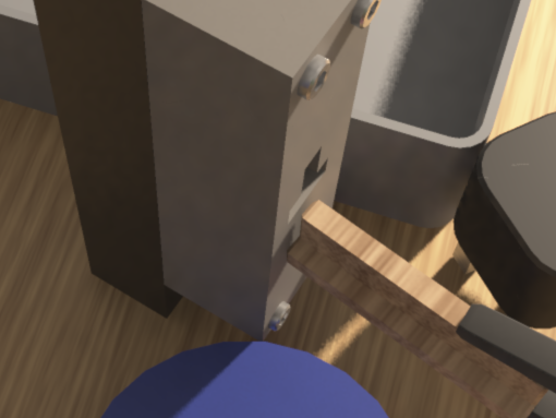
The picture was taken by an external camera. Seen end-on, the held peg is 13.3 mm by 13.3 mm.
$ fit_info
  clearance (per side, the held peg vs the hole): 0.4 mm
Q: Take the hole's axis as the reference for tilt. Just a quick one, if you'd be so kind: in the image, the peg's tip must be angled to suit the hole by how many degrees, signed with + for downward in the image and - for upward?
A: +6°
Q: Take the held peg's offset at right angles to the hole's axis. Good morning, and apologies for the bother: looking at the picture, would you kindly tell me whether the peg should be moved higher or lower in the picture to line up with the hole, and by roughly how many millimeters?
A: Higher, by 7.8 mm
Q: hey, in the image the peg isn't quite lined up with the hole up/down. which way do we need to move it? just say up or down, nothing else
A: up
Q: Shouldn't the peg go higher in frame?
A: Yes
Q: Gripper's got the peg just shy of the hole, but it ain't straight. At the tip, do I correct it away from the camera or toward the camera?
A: Toward
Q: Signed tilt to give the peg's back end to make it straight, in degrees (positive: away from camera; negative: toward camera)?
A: +3°
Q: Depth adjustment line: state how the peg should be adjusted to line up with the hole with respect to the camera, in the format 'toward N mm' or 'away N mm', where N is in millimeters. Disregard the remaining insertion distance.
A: toward 13.1 mm
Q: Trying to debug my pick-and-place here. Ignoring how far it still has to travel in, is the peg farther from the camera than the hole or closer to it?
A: Farther
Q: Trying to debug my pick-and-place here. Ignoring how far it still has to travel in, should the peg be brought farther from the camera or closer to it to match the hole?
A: Closer
